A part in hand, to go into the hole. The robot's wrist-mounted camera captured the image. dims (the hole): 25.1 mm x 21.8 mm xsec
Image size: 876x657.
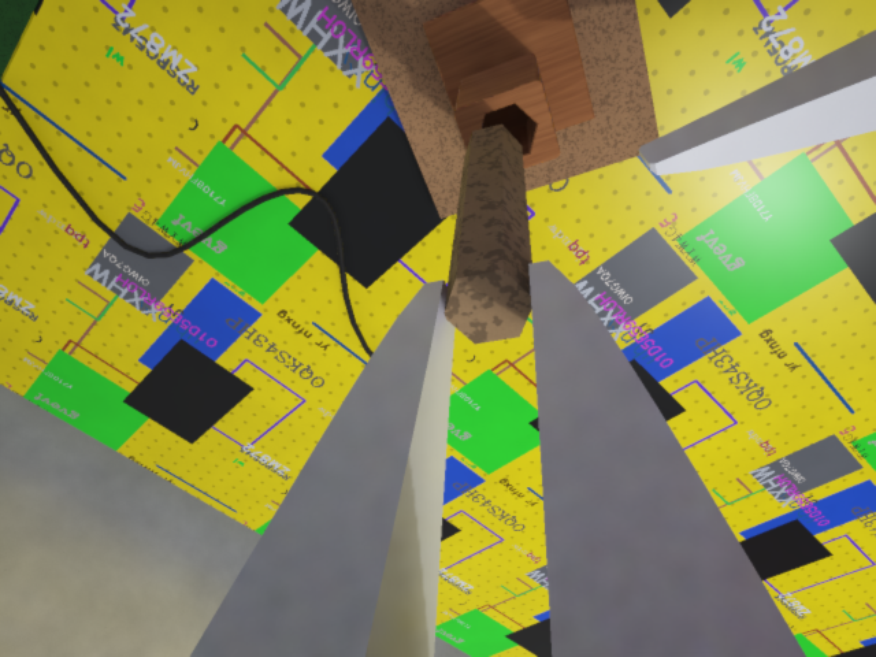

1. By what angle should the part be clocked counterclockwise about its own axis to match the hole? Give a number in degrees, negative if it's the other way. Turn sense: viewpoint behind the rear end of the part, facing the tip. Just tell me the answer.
+6

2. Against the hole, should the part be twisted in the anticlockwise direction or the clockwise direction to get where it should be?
anticlockwise

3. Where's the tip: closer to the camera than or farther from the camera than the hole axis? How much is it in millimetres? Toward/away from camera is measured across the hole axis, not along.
farther, 3.4 mm

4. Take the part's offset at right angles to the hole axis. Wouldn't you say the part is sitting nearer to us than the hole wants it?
No

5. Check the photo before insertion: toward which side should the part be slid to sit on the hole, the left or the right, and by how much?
The right, 6.2 mm

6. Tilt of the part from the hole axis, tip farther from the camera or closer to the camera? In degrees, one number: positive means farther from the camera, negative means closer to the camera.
0
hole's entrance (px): (507, 134)
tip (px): (492, 152)
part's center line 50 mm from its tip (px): (491, 204)
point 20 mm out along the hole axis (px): (508, 150)
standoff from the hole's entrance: 12.1 mm
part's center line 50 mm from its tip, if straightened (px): (491, 204)
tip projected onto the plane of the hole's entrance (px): (492, 142)
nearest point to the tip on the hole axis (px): (508, 143)
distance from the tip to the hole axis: 7.1 mm
